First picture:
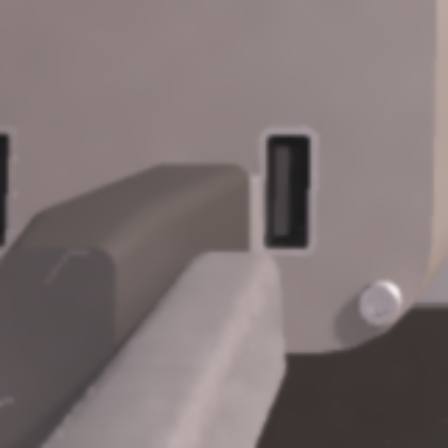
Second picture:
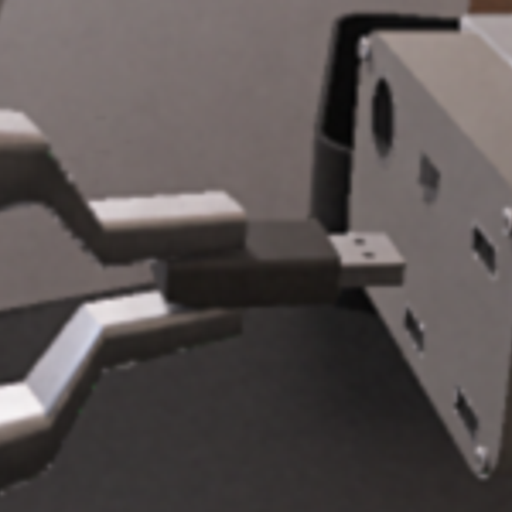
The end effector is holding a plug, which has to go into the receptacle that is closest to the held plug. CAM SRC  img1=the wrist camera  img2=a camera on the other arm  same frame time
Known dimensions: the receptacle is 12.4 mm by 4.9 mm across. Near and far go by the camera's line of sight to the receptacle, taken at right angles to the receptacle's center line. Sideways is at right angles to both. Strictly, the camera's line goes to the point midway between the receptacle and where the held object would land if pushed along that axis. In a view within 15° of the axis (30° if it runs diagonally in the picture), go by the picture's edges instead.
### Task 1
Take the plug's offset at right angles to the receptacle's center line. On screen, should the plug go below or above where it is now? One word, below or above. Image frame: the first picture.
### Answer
above
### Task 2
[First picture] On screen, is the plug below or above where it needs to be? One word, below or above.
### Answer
below
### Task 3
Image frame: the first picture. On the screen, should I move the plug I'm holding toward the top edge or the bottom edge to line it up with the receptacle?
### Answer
top
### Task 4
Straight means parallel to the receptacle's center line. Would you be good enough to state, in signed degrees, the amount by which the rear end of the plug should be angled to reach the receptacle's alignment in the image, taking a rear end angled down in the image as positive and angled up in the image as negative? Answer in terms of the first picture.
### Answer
-1.8°
